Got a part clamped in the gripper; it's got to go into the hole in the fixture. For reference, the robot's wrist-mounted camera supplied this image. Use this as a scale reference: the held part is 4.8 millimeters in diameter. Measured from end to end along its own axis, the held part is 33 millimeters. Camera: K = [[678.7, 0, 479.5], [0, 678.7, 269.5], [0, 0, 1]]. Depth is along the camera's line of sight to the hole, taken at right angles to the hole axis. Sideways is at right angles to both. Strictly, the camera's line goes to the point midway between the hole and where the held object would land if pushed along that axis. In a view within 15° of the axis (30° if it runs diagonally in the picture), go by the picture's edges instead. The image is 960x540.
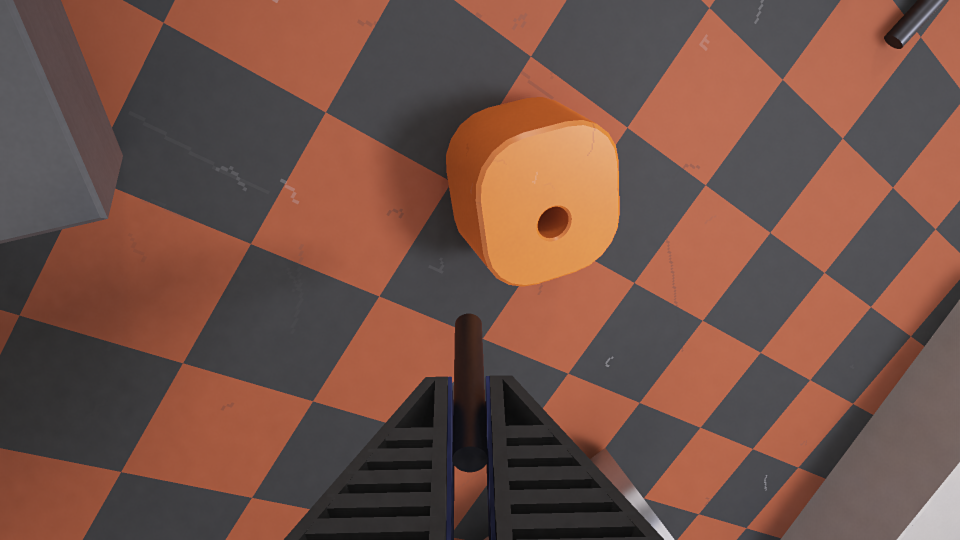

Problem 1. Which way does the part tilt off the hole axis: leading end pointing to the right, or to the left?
right
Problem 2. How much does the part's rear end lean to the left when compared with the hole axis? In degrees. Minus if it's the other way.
16
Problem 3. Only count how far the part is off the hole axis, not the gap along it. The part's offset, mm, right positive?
-24.3 mm
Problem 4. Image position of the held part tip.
[468, 324]
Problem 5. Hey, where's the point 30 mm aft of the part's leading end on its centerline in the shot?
[469, 445]
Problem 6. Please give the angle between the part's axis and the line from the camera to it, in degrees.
34 degrees
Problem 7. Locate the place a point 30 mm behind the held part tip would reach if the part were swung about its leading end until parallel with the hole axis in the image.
[539, 434]
